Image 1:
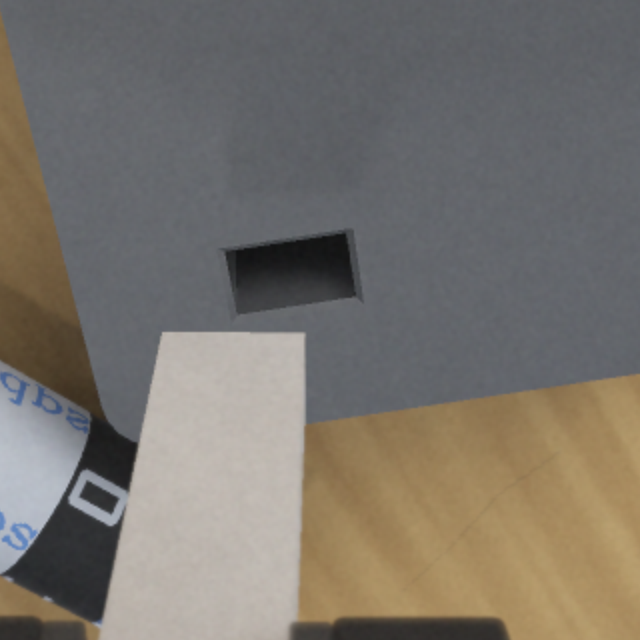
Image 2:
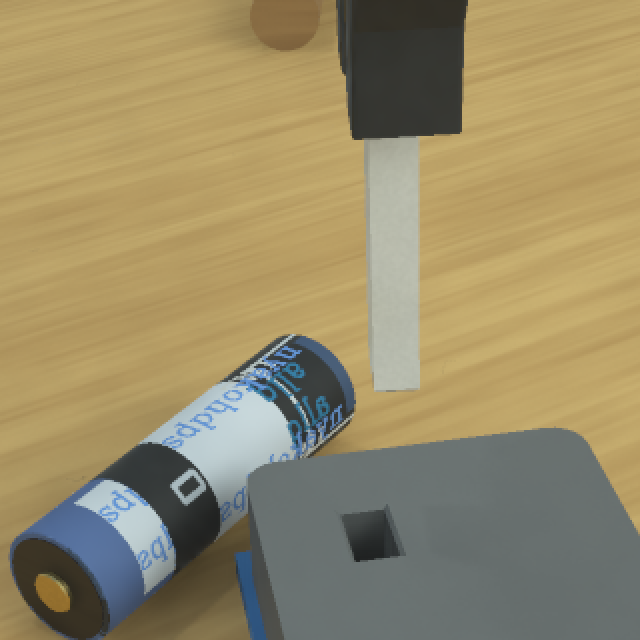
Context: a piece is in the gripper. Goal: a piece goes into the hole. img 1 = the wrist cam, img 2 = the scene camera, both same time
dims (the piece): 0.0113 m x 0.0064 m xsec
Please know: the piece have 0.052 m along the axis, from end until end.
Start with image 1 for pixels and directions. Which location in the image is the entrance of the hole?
[291, 277]
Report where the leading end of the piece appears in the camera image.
[235, 364]
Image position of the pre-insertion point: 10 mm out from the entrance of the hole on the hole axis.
[295, 324]
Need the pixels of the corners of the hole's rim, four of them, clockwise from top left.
[224, 254], [347, 235], [356, 299], [237, 318]
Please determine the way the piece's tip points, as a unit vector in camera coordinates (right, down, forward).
[0.00, -0.55, 0.84]
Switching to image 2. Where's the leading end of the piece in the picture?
[393, 374]
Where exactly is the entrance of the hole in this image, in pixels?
[369, 532]
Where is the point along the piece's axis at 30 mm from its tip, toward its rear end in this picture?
[390, 177]
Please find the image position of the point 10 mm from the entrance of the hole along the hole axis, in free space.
[369, 478]
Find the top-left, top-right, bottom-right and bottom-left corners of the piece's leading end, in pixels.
[372, 358], [408, 356], [415, 390], [377, 392]
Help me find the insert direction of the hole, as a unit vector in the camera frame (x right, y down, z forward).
[0.05, 0.81, 0.59]
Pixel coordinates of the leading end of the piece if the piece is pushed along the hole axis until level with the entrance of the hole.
[393, 508]
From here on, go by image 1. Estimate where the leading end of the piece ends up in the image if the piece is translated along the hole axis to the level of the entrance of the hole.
[233, 241]
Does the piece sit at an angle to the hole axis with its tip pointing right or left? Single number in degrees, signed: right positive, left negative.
4
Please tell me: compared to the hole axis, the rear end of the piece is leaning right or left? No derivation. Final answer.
Left
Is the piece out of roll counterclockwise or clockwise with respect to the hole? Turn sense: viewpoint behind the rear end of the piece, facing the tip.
Clockwise
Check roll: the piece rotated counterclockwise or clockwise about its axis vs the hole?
Clockwise
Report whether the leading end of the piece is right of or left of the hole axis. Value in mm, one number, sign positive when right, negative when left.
-5.3
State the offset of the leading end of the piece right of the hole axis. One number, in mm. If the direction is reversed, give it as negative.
-5.3
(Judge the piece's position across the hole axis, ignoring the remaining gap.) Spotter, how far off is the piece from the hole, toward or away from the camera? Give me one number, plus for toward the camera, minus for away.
+4.0 mm
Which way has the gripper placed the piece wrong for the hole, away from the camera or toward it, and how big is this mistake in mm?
Toward the camera, 4.0 mm.
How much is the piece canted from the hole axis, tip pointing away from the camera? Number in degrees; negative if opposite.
0
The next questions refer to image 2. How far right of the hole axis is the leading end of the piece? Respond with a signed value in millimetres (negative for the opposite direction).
3.5
